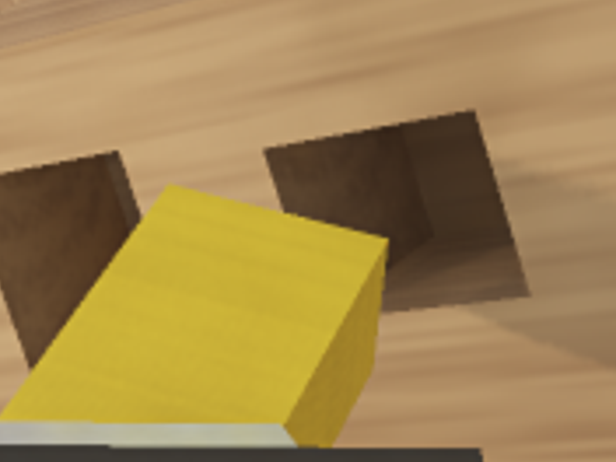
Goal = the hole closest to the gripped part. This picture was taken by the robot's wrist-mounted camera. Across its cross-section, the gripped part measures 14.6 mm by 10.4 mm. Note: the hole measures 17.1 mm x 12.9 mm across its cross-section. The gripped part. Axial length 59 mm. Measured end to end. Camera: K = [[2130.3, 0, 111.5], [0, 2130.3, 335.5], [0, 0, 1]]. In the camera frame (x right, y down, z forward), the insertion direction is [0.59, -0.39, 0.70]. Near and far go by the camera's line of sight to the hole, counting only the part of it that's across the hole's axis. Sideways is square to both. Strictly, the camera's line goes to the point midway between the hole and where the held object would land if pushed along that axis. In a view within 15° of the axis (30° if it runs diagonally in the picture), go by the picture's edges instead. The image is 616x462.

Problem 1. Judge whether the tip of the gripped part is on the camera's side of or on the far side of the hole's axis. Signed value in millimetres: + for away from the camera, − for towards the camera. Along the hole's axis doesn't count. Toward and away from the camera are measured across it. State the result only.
2.7
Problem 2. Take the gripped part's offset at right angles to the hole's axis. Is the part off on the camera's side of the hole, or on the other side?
the other side
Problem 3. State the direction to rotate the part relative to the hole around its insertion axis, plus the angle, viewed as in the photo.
counterclockwise, 29°
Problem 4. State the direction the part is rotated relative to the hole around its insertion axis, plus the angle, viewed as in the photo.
clockwise, 29°
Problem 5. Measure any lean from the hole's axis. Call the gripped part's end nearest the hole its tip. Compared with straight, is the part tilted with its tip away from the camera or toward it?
It's tilted with its tip away from the camera.
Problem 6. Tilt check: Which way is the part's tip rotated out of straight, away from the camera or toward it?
The tip is rotated 3° away from the camera.
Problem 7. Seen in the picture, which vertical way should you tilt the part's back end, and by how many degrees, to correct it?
Up, 15°
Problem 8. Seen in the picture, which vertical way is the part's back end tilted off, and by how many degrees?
Down, 15°
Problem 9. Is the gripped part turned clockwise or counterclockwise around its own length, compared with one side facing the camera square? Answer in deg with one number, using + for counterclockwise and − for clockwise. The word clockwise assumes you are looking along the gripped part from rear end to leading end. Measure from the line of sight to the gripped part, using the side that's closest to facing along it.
22
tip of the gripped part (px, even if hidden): (274, 272)
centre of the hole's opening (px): (392, 220)
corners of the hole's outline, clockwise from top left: (262, 148), (474, 109), (531, 296), (319, 320)
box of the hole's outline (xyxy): [262, 109, 531, 320]
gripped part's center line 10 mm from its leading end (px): (218, 362)
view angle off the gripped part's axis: 40°
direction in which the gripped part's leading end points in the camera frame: [0.40, -0.57, 0.72]
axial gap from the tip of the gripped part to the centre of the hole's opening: 9.8 mm
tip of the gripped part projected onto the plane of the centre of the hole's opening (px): (352, 218)
